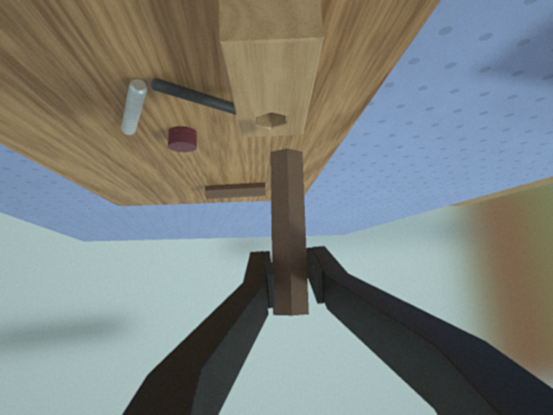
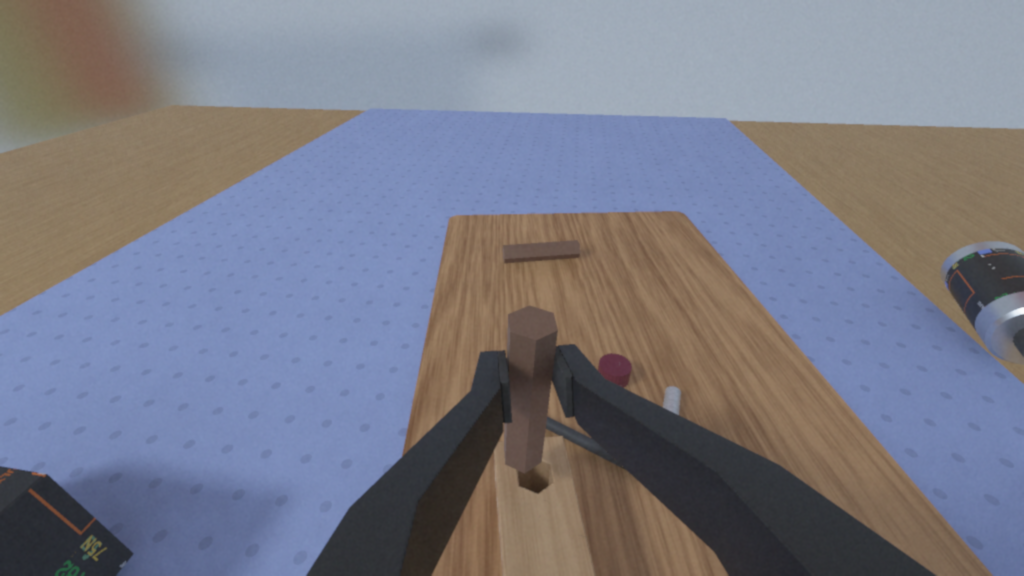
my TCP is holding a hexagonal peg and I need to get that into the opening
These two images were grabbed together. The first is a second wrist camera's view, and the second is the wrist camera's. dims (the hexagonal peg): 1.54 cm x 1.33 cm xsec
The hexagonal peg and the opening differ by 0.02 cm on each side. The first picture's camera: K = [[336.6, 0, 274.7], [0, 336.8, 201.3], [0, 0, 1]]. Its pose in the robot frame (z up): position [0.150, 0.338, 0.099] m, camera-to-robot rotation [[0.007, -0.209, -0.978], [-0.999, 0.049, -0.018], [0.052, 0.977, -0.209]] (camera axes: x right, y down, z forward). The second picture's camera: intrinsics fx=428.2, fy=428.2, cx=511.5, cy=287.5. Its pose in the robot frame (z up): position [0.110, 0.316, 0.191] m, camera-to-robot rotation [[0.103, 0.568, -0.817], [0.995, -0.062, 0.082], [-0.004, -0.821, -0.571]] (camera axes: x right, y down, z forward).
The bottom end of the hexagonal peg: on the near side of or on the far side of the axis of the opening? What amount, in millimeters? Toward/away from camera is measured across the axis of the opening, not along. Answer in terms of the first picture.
Near side, 1 mm

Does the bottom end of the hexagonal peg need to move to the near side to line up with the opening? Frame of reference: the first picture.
No

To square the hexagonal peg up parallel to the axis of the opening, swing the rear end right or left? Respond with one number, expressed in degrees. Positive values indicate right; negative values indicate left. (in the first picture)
1.9

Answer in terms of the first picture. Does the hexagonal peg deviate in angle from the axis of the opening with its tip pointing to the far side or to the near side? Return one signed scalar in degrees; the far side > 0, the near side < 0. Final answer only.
1.2

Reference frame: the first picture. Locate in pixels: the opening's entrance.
(271, 121)

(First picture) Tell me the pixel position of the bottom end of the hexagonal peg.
(286, 155)

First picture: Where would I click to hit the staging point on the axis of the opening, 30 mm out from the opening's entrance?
(274, 187)

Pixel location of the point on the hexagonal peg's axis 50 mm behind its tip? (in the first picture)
(289, 276)

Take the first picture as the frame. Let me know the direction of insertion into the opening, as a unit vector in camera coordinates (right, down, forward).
[-0.05, -0.98, 0.21]

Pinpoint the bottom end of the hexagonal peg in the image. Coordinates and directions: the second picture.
(522, 454)

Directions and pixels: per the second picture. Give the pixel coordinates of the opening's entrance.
(535, 474)

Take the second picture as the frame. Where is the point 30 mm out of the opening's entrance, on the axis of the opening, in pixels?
(537, 426)

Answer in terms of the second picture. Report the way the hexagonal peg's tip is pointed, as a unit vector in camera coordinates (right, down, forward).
[-0.03, 0.81, 0.58]

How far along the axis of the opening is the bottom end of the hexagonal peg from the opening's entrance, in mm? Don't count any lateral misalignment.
16 mm

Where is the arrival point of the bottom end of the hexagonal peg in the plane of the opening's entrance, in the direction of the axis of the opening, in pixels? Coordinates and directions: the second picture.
(522, 479)

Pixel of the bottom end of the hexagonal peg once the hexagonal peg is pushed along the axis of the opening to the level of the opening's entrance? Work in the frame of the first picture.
(283, 119)

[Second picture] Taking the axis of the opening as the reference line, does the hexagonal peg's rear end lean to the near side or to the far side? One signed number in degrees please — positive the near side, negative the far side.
0.8

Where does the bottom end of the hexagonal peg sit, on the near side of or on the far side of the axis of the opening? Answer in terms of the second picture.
Near side

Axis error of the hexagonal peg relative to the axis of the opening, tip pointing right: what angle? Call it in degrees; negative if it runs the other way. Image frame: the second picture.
-2.1

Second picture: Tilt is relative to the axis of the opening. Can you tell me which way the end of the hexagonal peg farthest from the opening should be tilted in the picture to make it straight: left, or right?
Left
